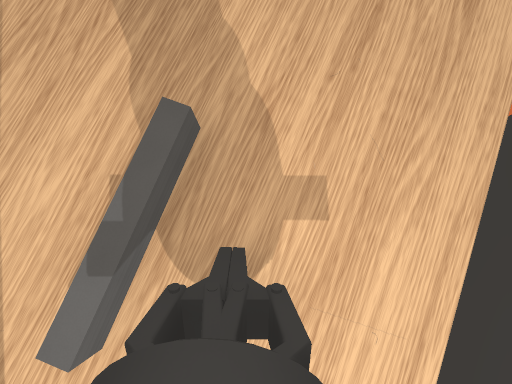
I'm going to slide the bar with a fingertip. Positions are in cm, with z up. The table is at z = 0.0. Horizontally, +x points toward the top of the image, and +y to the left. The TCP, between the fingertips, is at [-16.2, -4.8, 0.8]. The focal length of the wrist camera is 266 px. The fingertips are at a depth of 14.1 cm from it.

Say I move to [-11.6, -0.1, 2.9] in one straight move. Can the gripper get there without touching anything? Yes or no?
No

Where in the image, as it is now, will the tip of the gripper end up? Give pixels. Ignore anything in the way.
[132, 168]

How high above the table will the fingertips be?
2.9 cm
